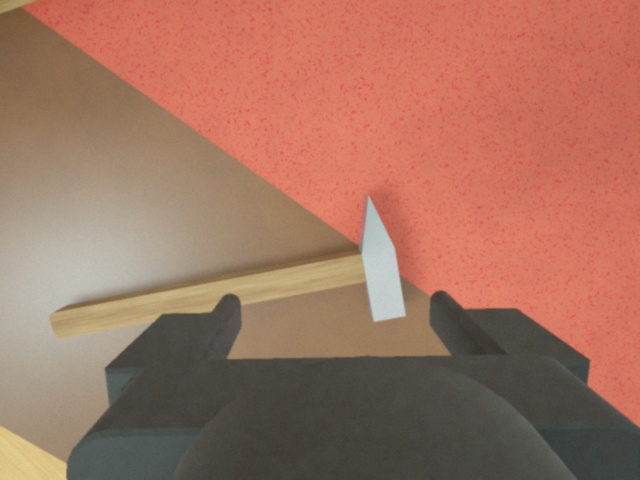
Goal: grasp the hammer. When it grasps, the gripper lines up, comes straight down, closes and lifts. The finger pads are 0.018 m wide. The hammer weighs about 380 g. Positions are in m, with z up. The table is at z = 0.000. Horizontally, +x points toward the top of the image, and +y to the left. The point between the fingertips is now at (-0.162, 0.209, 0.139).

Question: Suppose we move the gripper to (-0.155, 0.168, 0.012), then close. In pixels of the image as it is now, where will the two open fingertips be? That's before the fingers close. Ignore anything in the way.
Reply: (328, 240) and (435, 239)

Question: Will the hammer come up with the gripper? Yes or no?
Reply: Yes
